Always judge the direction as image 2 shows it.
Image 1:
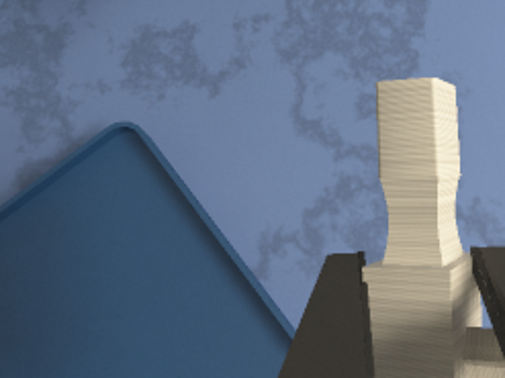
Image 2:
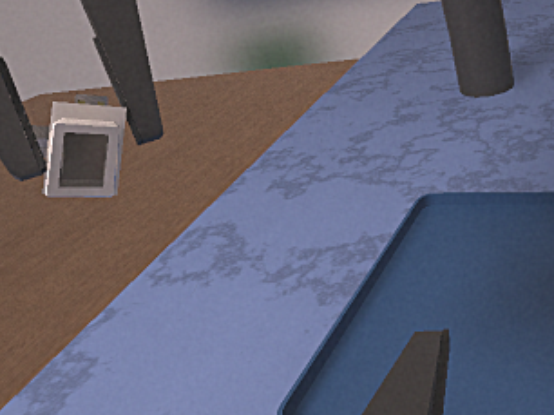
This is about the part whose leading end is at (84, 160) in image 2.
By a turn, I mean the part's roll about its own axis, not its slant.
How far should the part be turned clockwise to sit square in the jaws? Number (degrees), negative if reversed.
-24

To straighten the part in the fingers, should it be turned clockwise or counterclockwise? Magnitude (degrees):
Counterclockwise, 24°
